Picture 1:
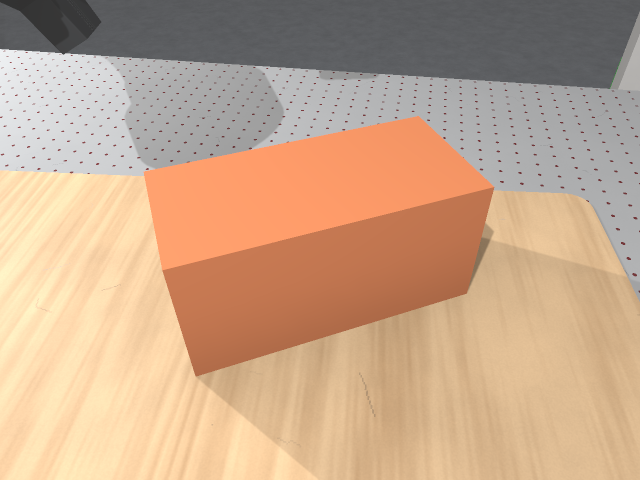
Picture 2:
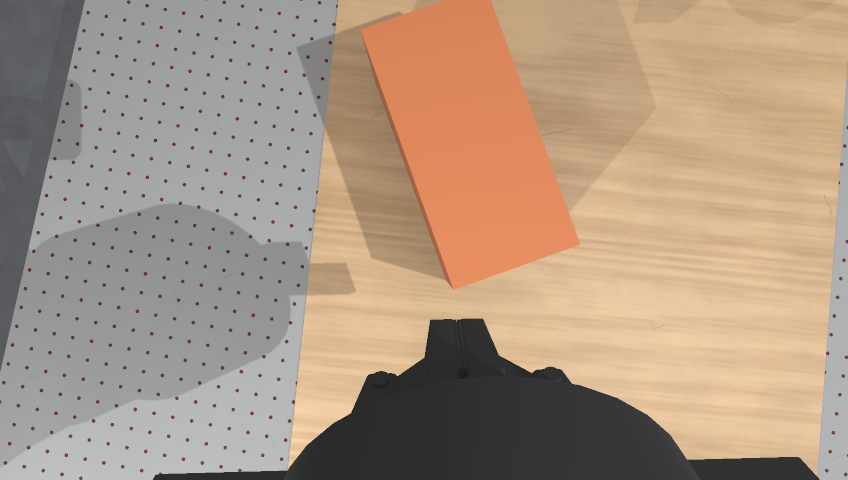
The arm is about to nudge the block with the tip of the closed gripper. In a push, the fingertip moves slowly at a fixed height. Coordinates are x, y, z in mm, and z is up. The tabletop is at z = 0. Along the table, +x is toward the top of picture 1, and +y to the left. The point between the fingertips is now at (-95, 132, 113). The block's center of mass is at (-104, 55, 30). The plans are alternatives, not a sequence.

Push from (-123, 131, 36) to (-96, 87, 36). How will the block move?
It slides, and turns clockwise by about 15° (seen from above).

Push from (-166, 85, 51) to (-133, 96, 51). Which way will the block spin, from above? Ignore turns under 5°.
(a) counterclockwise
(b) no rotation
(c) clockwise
c

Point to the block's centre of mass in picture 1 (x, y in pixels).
(315, 236)

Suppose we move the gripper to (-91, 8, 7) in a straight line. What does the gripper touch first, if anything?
The block

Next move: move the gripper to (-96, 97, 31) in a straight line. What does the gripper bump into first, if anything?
The block

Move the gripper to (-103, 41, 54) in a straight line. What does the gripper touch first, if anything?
The block
